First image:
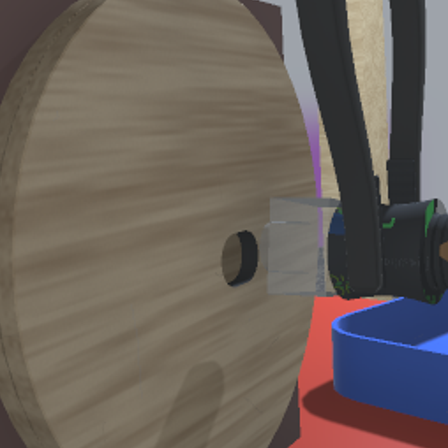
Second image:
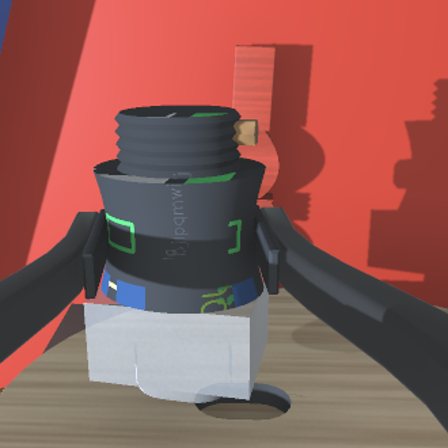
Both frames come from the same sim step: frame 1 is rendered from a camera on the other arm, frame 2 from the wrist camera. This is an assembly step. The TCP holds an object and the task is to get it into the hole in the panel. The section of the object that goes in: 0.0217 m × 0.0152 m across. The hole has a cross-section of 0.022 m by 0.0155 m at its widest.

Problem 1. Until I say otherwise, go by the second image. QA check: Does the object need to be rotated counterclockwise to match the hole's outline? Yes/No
Yes

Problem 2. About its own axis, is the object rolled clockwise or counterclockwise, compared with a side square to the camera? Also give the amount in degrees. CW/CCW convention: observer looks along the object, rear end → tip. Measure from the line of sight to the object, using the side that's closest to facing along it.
Clockwise, 15 degrees

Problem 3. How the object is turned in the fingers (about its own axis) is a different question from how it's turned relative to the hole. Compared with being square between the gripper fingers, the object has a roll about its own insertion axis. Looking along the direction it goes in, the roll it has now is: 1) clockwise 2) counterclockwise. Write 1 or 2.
1

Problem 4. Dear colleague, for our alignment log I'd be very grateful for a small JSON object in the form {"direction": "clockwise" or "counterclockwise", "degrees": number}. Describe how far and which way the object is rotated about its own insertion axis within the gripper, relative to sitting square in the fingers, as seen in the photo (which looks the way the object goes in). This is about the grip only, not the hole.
{"direction": "clockwise", "degrees": 15}

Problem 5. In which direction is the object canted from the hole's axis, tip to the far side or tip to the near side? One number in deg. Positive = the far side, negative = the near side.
0

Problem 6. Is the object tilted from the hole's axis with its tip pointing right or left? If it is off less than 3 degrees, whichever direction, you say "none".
none

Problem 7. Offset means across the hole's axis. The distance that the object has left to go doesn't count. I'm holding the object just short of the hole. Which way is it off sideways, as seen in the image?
Left.

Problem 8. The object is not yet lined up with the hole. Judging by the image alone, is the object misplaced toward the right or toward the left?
Toward the left

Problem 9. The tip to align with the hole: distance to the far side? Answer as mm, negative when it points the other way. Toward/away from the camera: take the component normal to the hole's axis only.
1

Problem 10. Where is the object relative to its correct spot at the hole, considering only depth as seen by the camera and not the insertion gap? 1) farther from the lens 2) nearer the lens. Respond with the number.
2

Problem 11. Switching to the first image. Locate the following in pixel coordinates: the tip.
(275, 247)

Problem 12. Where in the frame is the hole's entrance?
(240, 258)

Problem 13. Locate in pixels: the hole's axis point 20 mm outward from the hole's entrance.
(303, 260)

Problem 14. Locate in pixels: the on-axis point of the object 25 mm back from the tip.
(353, 249)

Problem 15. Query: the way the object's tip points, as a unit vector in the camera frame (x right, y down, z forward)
[-0.91, -0.05, 0.42]

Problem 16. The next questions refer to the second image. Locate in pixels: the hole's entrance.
(242, 400)

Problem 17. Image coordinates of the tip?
(183, 383)

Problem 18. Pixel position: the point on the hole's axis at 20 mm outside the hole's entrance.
(242, 320)

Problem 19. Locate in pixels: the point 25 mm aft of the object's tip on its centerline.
(181, 280)

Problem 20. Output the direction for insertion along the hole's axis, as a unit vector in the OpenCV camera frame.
[0.03, 0.95, 0.31]

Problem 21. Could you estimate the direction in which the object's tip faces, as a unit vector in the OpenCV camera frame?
[0.03, 0.95, 0.31]

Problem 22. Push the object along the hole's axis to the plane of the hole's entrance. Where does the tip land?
(184, 402)

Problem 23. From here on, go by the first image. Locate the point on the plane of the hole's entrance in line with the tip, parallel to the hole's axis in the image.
(261, 246)
